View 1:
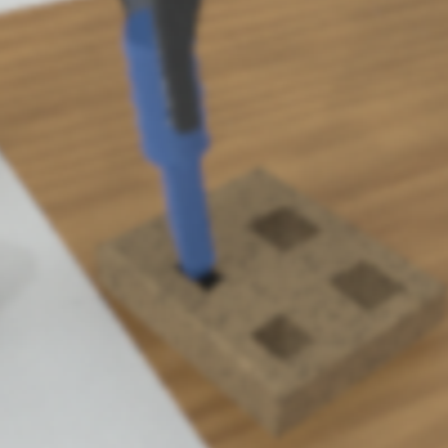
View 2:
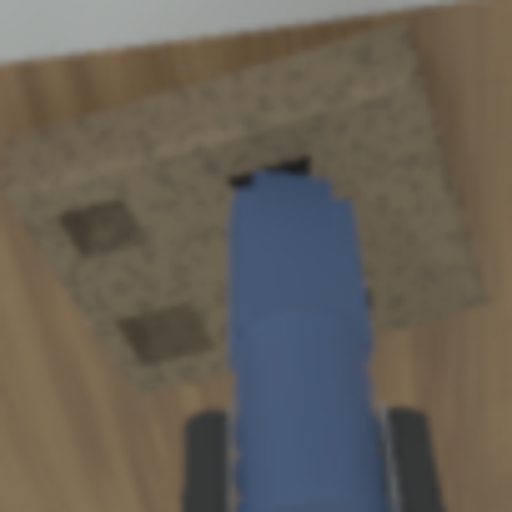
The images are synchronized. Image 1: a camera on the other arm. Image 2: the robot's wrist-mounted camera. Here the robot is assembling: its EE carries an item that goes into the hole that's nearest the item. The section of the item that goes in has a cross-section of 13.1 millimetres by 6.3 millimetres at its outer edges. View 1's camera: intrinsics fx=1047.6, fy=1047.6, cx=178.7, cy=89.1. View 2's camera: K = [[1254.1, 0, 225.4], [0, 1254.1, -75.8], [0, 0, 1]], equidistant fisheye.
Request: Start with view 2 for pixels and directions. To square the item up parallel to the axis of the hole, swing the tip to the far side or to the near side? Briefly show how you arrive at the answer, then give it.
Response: If it were straight, the item would be seen about 44° from end-on
It's seen about 35° from end-on
Its back end leans 44 - 35 = 9° to the near side, so its tip points to the far side
Final answer: Near side
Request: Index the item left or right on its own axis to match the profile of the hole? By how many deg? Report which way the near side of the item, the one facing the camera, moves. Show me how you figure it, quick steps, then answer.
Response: Across its tip, its midline runs from [253, 184] to [323, 193]
Matched to the hole, that would run from [255, 198] to [322, 179]
So it's rolled about 28° right
Final answer: 28° left
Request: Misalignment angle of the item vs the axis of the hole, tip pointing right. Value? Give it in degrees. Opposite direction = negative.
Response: 2
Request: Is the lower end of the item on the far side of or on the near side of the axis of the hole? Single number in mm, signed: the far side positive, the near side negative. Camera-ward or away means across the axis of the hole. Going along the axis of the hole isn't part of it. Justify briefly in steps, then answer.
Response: View 2: tip at [288, 189], hole at [274, 183]
View 1: tip at [195, 262], hole at [200, 273]
Let g be the gap along the axis, d the offset away from view 2's camera, and s the offset to the right in view 2
s ≈ 2.3 mm
In view 2 it looks 1.3 mm out along the axis: 0.7 g + 0.72 d - 0.01 s = 1.3
In view 1 it looks -1.6 mm across the axis (right is positive): 0.87 d - 0.5 s = -1.6
Solving: g = 2.4 mm, d = -0.5 mm
Final answer: -0.5
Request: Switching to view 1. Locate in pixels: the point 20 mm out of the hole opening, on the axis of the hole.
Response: [202, 215]
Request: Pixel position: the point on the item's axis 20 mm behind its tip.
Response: [186, 209]
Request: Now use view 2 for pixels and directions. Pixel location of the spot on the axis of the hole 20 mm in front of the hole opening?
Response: [284, 268]
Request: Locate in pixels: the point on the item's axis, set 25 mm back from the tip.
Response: [295, 280]
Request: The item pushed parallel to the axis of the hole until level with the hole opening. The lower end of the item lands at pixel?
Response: [287, 179]
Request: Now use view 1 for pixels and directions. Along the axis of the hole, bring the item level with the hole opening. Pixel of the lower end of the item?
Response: [195, 269]
